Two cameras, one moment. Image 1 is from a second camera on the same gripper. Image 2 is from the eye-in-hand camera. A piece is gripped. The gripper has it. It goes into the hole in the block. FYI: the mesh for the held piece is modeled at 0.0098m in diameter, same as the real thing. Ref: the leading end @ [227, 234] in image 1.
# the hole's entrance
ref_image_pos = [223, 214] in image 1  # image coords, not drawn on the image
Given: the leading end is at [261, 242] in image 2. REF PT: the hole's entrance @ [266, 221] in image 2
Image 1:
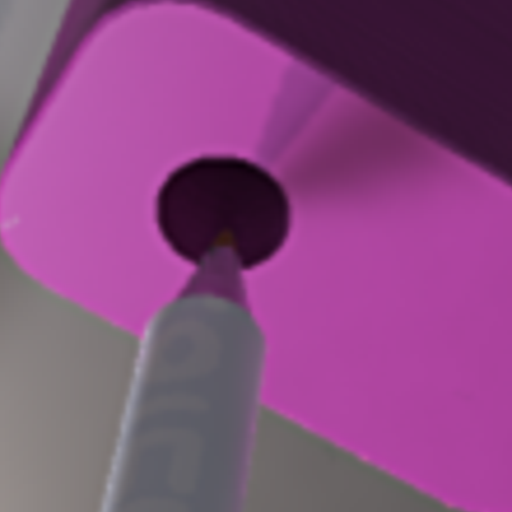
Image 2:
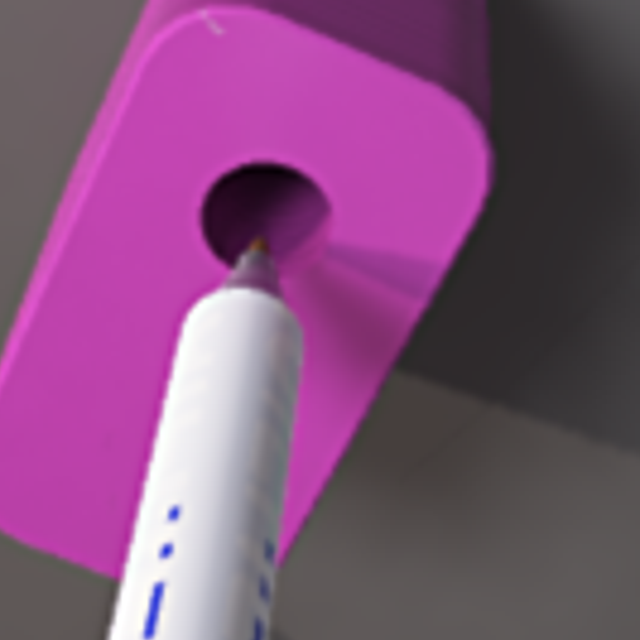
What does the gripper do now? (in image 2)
It's lined up and straight, so push it straight in.
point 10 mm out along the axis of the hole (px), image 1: [210, 278]
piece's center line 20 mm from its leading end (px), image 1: [200, 372]
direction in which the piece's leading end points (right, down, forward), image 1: [0.10, -0.59, 0.80]
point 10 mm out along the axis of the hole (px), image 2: [256, 277]
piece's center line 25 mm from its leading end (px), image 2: [233, 399]
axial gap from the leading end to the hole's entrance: 2.6 mm
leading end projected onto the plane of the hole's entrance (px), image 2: [264, 227]
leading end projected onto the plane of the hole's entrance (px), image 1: [230, 218]
